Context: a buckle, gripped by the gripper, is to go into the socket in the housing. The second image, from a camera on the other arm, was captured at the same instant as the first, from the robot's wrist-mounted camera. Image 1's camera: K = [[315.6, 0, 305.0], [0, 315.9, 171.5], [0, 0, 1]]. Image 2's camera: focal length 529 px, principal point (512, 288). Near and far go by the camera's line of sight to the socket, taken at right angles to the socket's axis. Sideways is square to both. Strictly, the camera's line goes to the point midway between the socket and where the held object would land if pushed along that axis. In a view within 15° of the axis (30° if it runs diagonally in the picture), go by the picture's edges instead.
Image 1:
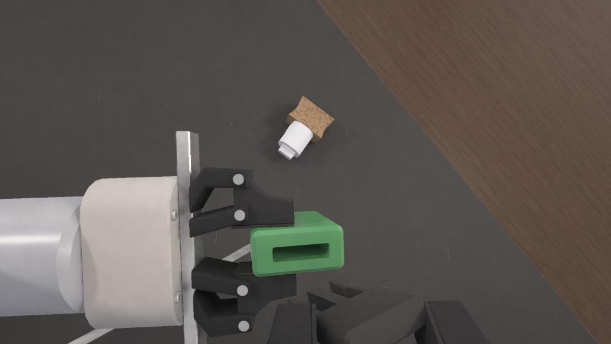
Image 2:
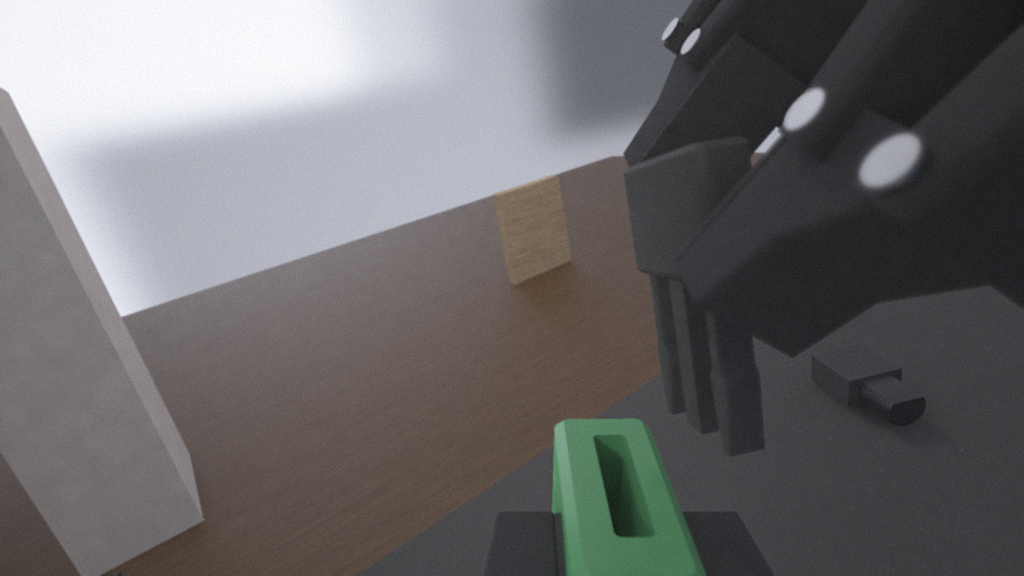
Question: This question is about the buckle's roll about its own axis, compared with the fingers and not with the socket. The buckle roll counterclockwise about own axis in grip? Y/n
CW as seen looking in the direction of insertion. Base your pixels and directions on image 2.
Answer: Yes

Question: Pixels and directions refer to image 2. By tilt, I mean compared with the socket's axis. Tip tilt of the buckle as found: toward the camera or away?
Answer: As found, the tip is tilted 11.5° toward the camera.

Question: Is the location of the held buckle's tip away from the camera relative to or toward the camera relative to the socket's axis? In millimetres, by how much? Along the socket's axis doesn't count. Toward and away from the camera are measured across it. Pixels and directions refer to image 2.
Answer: 7.0 mm away

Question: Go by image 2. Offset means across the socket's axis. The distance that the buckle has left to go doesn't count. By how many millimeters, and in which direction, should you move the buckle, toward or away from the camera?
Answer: 7.0 mm toward the camera

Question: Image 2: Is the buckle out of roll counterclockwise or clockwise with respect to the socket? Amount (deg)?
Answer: 10.2 degrees counterclockwise
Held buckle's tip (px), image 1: (312, 296)
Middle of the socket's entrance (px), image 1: (301, 252)
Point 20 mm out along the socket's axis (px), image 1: (311, 267)
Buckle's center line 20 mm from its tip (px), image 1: (340, 307)
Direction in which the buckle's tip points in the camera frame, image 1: [-0.44, 0.15, 0.89]
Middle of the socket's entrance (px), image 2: (620, 479)
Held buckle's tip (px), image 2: (710, 427)
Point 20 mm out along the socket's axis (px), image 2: (629, 378)
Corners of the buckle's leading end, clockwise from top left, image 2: (666, 410), (695, 404), (766, 448), (730, 457)
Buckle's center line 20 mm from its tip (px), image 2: (696, 310)
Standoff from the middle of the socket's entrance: 9.0 mm
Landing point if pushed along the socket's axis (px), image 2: (703, 470)
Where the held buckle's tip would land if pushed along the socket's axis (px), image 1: (308, 287)

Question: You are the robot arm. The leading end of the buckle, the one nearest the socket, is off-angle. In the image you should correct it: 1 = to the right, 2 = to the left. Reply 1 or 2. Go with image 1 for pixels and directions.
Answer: 1

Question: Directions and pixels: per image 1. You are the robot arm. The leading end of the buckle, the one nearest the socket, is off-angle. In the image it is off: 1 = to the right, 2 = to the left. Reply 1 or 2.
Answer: 2
